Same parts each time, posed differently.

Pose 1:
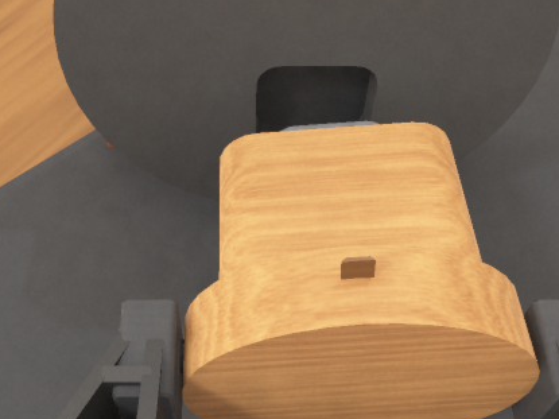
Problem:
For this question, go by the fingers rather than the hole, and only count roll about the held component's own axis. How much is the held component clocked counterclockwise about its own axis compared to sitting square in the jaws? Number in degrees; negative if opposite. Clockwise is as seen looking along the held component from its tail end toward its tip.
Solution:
5
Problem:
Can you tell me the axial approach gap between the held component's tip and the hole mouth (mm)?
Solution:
10 mm

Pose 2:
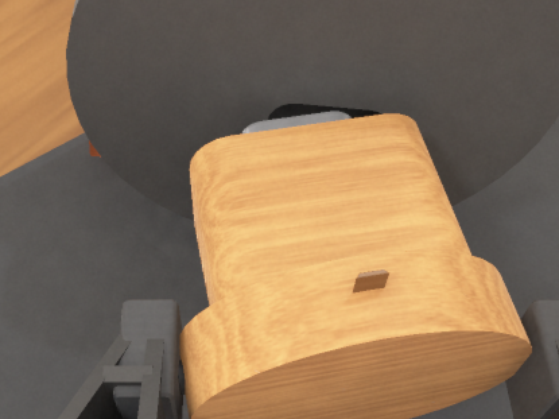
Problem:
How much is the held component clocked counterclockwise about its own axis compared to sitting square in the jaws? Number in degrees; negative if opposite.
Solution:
0
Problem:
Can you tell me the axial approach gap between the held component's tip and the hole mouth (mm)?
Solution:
3 mm

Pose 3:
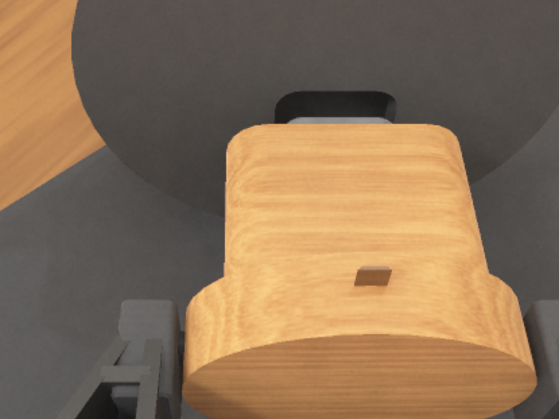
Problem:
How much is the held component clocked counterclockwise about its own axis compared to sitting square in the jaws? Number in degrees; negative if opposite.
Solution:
0
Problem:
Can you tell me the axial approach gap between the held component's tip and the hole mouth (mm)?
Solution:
6 mm

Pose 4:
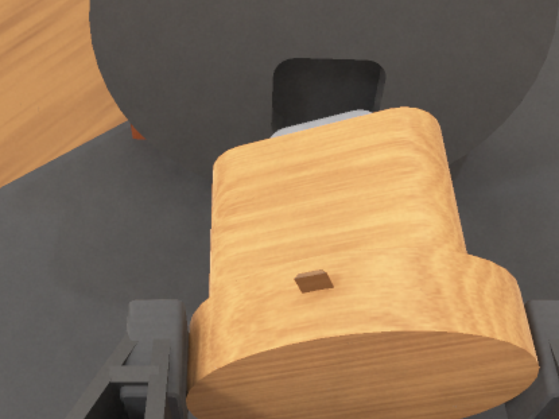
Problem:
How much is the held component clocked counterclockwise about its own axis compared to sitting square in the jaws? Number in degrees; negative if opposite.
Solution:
20
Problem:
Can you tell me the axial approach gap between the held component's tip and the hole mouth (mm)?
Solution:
20 mm

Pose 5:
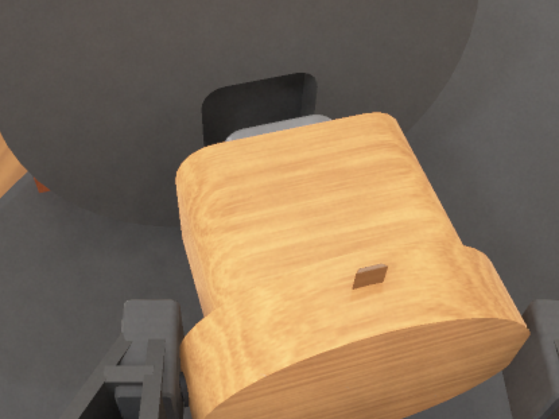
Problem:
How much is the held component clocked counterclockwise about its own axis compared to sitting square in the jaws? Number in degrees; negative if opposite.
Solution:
0
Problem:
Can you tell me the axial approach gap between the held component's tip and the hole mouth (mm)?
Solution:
11 mm

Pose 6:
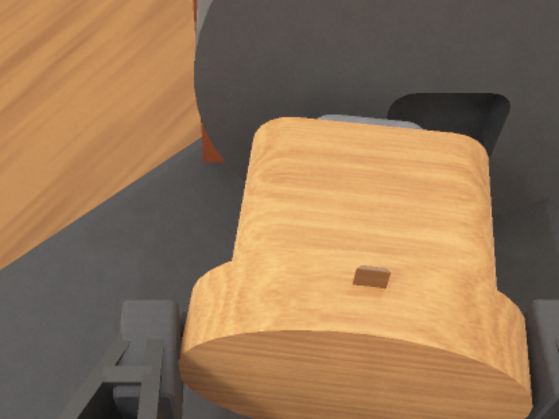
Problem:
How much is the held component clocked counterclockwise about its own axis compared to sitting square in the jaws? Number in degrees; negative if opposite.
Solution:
0
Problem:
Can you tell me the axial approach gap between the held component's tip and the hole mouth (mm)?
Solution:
6 mm

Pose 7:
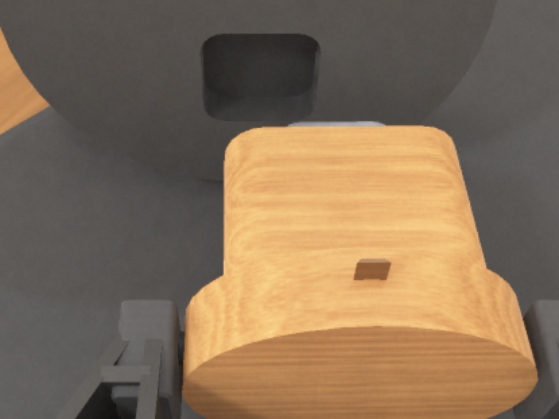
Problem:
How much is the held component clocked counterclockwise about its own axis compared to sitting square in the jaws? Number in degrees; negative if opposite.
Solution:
0
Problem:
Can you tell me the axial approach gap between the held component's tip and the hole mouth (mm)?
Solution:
16 mm
